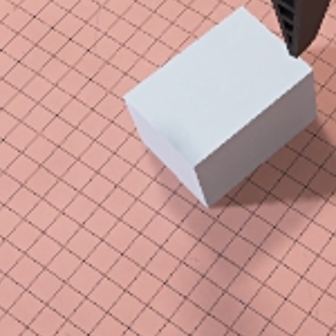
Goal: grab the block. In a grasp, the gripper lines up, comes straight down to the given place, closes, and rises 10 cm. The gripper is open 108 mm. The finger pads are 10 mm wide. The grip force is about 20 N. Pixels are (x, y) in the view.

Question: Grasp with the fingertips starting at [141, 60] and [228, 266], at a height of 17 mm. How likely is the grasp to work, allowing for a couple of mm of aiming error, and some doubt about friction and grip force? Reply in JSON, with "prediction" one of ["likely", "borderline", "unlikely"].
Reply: {"prediction": "borderline"}
